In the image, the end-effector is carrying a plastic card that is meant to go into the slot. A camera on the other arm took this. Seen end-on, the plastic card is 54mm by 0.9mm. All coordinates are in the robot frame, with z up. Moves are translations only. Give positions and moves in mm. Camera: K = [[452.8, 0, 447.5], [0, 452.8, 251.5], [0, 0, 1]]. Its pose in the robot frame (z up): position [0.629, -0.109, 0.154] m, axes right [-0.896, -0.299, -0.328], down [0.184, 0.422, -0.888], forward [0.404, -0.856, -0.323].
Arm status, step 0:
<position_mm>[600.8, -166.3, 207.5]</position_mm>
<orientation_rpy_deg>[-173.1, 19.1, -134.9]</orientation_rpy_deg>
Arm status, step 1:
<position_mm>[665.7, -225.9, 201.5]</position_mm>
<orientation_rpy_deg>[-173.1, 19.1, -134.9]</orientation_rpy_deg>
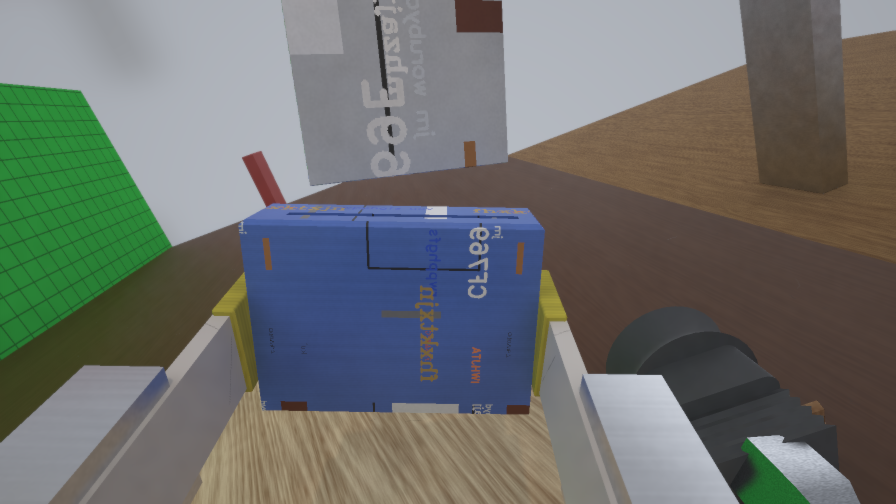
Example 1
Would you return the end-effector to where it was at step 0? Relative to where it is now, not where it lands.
[-64.9, 59.6, 6.0]
